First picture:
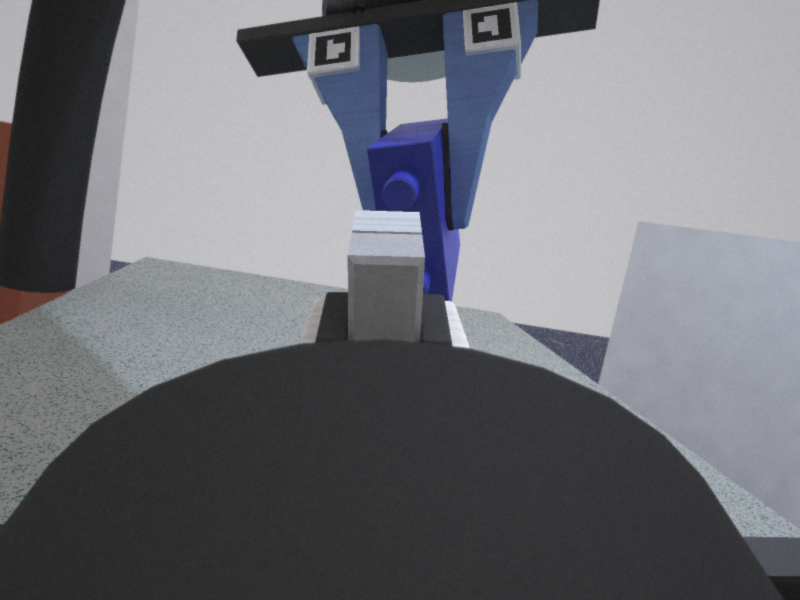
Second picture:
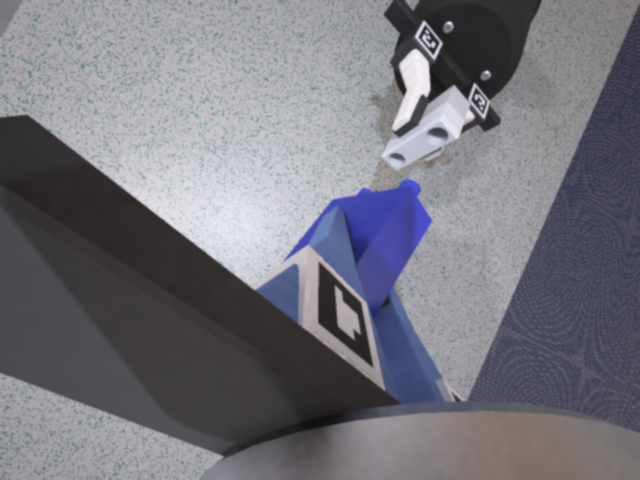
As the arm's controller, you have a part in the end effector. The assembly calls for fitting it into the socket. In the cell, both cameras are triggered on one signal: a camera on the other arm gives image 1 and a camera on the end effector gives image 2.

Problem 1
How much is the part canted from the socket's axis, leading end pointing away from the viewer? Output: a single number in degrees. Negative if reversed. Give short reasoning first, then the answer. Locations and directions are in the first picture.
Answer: Leading end at (405,244)
50 mm back along its center line: (424,201)
If it were straight, that would be at (402,188)
The difference has a component of 12.3 px away from the viewer
At about 2.97 px/mm, that's 12.3 / 2.97 = 4.1 mm
Its back end leans asin(4.1 / 50) = 5° that way, so its leading end points toward the viewer
Final answer: -5
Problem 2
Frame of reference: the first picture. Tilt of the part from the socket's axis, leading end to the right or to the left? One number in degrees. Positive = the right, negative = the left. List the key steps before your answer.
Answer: Leading end at (405,244)
50 mm back along its center line: (424,201)
If it were straight, that would be at (402,188)
The difference has a component of 22.1 px to the right
At about 3.06 px/mm, that's 22.1 / 3.06 = 7.2 mm
Its back end leans asin(7.2 / 50) = 8° that way, so its leading end points to the left
Final answer: -8
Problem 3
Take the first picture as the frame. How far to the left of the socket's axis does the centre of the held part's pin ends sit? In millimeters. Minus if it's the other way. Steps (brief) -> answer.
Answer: Leading end at (405,244), socket at (385,297)
Gap along the axis ≈ 30.0 mm
Pushed straight in, it lands at (407,297)
Its miss has a component of 22.4 px to the right
Scale that way ≈ 4.87 px/mm
Offset = 22.4 / 4.87 = 4.6 mm
Final answer: -4.6
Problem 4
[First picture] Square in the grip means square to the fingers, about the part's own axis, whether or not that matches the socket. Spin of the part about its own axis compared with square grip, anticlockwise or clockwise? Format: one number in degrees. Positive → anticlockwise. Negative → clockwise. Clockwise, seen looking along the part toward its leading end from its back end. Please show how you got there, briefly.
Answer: Across its leading end, its midline runs from (389,245) to (421,242)
Square in the fingers, that would run from (389,245) to (421,242)
So it's rolled about 0°
Final answer: 0
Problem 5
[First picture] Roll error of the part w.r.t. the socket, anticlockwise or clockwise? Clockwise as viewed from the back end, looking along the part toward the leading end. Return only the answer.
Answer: clockwise
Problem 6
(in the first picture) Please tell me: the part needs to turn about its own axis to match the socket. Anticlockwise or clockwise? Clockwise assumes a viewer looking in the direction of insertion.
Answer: anticlockwise
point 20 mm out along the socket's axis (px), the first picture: (386,260)
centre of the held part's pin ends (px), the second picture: (387,190)
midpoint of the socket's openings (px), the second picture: (414,149)
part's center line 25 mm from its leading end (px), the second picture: (357,232)
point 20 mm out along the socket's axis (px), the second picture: (401,179)
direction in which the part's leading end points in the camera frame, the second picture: [0.58, -0.75, 0.31]
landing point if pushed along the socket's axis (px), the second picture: (409,142)
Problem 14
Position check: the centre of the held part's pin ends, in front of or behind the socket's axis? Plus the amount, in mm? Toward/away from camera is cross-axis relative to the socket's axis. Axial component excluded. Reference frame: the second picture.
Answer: in front, 2.6 mm
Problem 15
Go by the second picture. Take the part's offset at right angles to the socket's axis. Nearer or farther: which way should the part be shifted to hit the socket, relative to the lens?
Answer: Farther
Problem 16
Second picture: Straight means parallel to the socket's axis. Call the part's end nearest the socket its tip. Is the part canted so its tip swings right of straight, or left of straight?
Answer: Right
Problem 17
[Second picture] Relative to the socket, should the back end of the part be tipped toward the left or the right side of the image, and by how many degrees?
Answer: Toward the right side, 10 degrees
